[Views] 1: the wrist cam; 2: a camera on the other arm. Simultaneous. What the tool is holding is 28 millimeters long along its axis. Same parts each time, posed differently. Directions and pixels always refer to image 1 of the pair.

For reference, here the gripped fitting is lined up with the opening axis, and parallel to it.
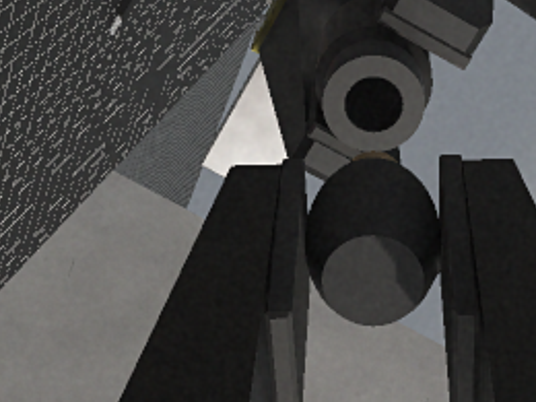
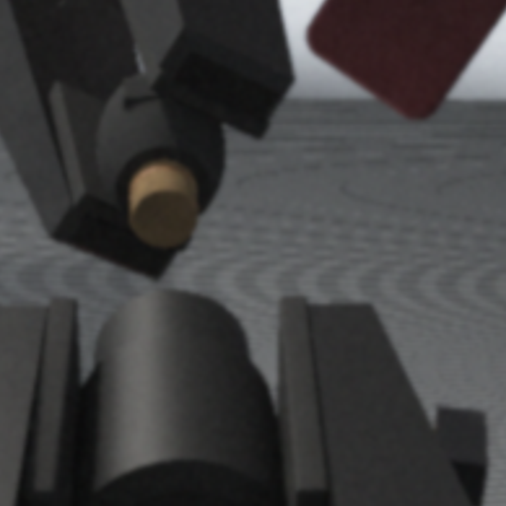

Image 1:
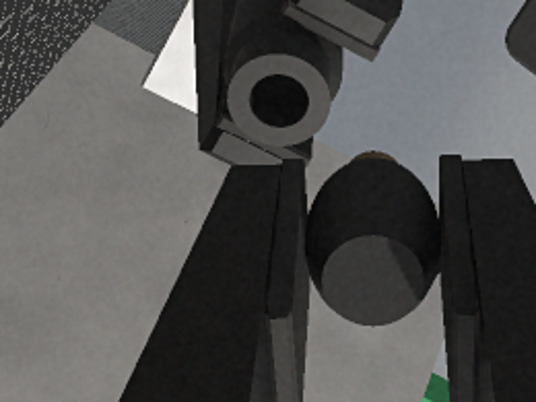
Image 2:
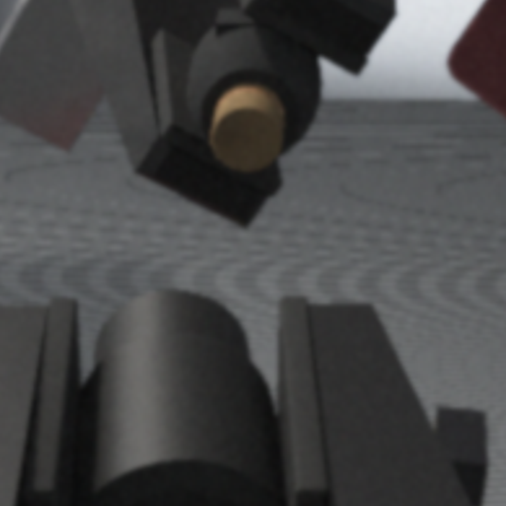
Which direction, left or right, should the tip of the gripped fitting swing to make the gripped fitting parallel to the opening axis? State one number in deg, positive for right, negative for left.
-1

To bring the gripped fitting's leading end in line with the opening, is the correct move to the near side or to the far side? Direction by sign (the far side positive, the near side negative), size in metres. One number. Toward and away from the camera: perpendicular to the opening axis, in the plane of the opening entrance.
0.003

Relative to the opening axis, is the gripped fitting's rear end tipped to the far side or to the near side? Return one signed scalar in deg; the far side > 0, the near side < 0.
-8

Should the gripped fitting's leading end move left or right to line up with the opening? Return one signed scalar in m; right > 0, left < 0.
-0.013
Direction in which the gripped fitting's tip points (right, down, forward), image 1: [0.02, -0.39, 0.92]

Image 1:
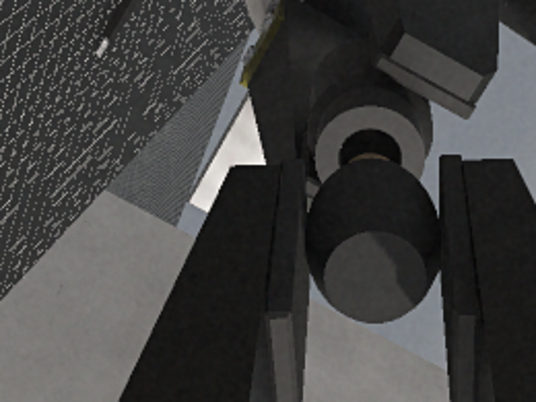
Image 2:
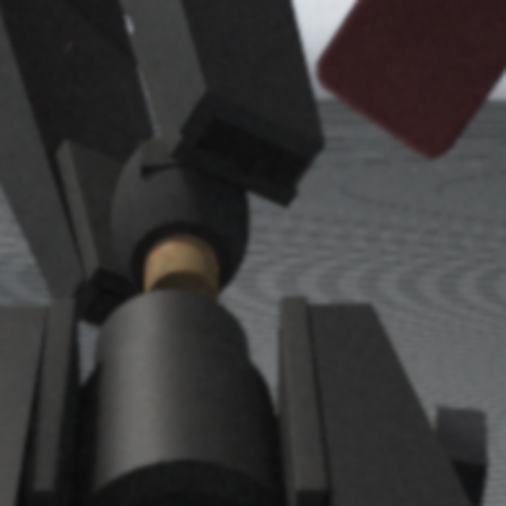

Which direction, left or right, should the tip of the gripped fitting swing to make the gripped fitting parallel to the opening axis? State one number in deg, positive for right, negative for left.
1

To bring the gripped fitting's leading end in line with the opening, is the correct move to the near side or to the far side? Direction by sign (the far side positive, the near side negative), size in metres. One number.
0.002

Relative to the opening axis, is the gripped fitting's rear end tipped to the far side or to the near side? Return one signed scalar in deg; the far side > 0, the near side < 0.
-1

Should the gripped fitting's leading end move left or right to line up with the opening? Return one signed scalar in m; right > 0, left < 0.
0.000
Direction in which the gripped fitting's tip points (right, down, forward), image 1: [0.00, -0.36, 0.93]

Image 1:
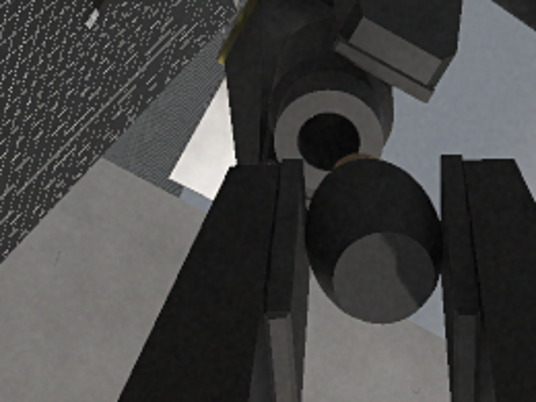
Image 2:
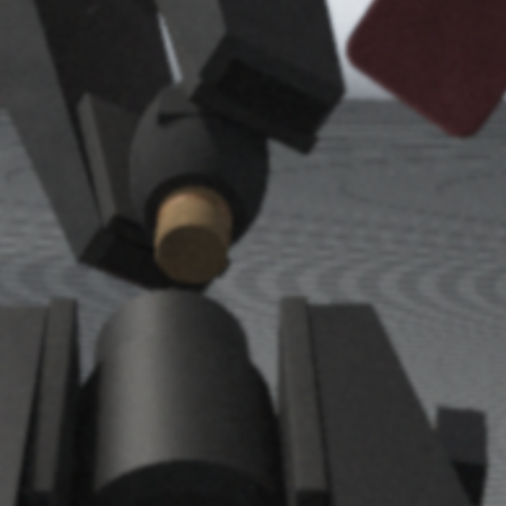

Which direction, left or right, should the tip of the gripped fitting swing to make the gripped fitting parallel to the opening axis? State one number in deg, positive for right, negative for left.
6

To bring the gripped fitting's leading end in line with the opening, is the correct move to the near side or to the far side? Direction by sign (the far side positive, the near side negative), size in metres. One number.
0.001

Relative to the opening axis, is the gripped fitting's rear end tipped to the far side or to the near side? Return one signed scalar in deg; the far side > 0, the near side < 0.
-3

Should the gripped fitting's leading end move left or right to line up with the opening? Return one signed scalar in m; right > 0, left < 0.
-0.004
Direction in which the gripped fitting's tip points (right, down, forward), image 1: [-0.08, -0.36, 0.93]
